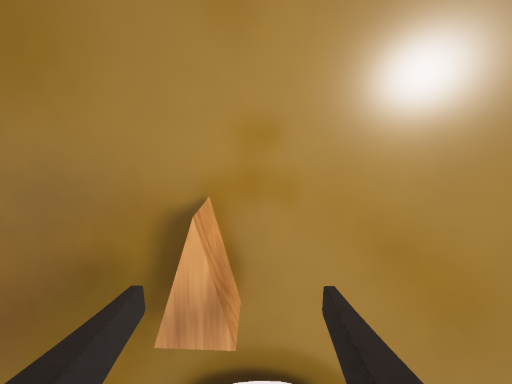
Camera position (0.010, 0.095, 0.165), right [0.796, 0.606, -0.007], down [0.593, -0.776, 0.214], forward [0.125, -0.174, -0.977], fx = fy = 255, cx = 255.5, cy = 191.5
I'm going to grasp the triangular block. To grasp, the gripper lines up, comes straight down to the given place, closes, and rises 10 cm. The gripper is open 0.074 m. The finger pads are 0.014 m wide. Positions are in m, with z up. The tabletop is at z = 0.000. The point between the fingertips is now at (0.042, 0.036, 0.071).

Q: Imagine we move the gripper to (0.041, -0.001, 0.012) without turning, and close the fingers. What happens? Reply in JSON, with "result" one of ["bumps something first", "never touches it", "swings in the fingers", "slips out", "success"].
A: {"result": "success"}
